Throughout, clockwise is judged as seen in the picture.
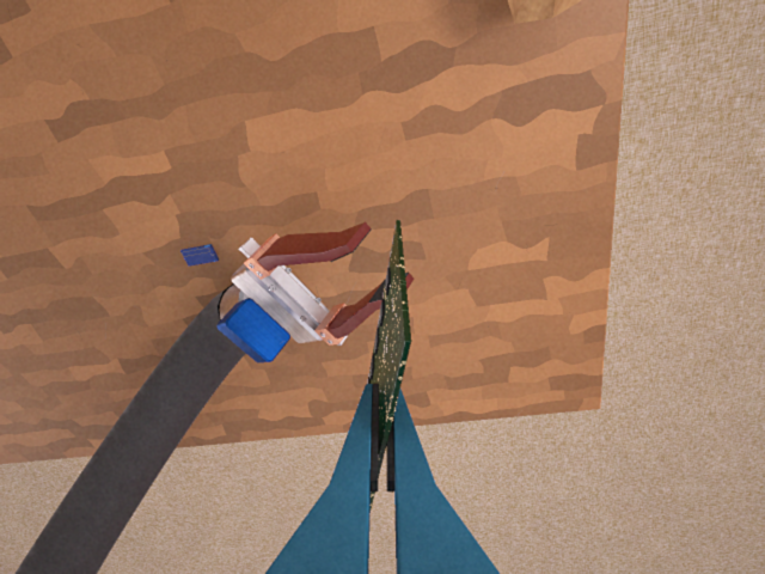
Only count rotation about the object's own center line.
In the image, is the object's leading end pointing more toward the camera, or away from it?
Away

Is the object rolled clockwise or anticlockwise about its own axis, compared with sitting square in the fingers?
Clockwise
